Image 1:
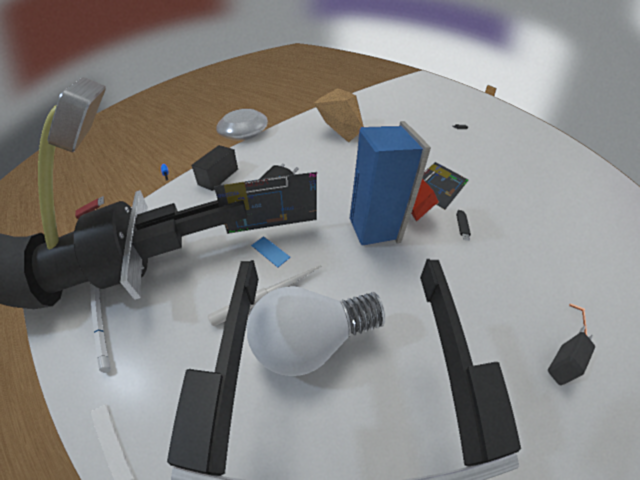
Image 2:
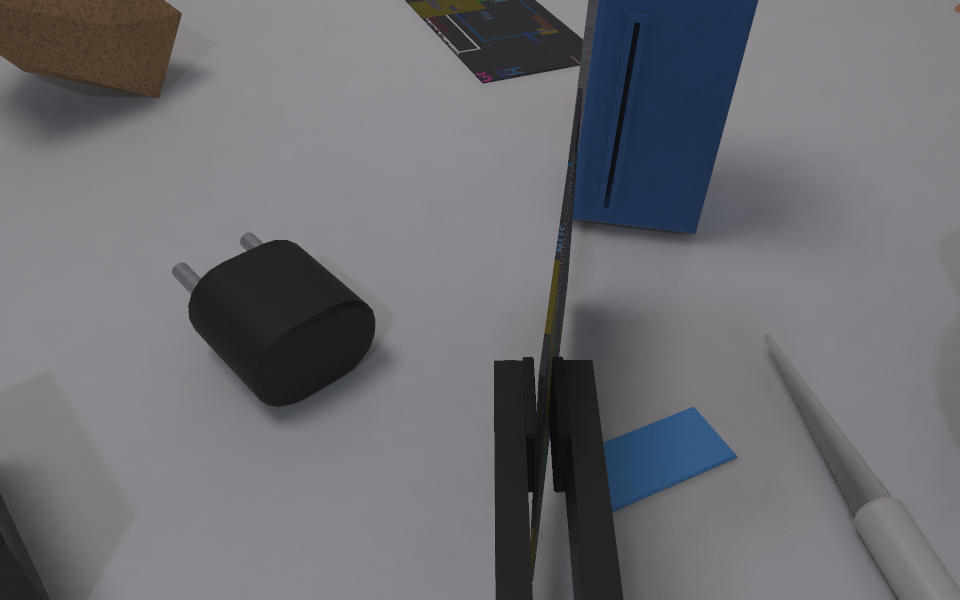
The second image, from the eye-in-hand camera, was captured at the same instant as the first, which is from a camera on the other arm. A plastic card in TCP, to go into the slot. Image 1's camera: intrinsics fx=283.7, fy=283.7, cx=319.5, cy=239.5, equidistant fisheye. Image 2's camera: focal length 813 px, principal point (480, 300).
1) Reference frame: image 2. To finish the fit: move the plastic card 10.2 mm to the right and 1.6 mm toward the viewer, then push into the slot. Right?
No. Twist the plastic card 2.8° clockwise, as seen from its rear end. Then make that move, and guide it straight in.
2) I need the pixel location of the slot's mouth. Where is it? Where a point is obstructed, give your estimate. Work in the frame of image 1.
(353, 198)
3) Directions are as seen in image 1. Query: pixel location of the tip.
(316, 197)
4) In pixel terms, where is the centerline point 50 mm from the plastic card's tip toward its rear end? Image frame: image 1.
(260, 205)
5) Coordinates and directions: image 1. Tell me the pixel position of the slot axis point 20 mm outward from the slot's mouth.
(332, 201)
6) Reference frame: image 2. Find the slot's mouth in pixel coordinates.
(620, 123)
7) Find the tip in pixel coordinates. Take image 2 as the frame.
(572, 192)
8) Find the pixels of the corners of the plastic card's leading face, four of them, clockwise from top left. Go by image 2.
(578, 93), (582, 93), (568, 275), (564, 275)
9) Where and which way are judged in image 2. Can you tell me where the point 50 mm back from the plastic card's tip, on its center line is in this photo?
(554, 337)
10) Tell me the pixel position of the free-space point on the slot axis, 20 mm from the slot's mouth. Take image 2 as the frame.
(618, 164)
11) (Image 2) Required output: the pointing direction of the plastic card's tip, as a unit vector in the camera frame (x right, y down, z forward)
[0.15, -0.65, 0.74]
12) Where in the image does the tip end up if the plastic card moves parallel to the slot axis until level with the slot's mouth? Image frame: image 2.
(581, 126)
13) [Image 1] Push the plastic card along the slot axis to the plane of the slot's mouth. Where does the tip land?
(350, 192)
